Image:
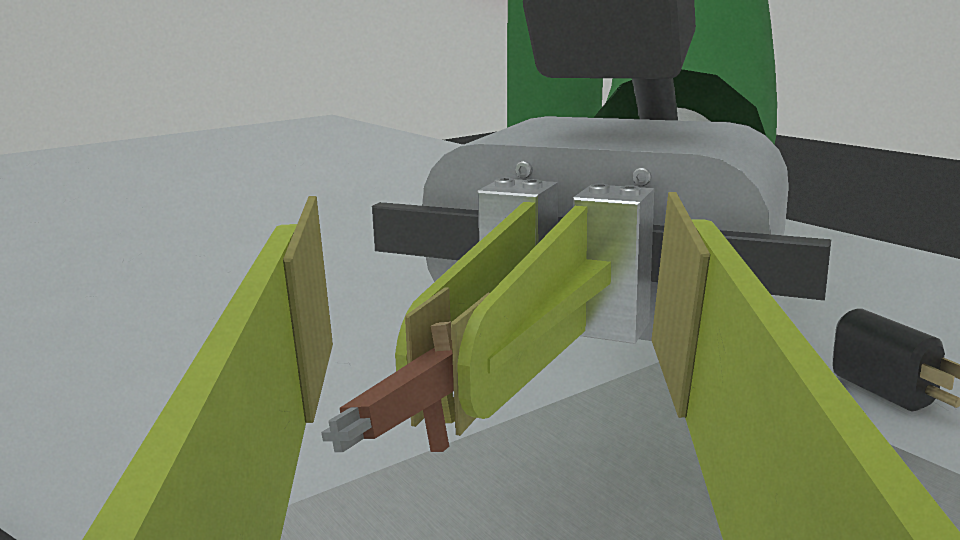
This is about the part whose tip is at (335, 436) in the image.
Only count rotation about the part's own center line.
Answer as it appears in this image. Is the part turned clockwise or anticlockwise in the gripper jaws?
Anticlockwise

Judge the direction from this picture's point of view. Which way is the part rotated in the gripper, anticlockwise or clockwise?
Anticlockwise

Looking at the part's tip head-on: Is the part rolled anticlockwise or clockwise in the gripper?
Anticlockwise

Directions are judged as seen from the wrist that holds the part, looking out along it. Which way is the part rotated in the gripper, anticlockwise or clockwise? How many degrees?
Clockwise, 13 degrees
